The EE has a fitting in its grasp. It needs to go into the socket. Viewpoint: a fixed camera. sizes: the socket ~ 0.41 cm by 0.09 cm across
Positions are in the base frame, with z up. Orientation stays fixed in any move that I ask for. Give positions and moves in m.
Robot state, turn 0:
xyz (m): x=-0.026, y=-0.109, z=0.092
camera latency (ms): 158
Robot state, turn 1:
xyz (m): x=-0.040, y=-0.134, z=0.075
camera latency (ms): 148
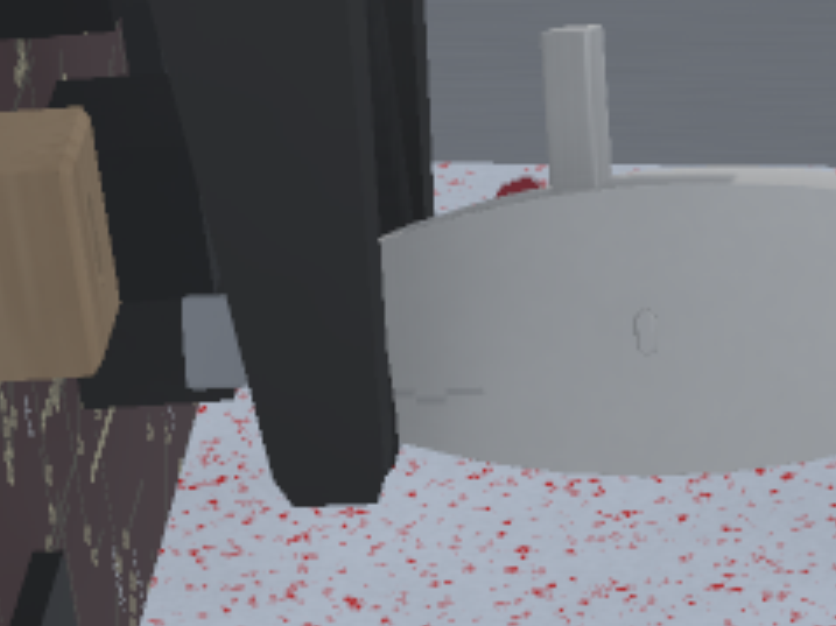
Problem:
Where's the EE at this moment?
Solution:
x=-0.040, y=-0.134, z=0.075
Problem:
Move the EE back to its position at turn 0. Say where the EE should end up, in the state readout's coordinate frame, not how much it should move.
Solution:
x=-0.026, y=-0.109, z=0.092
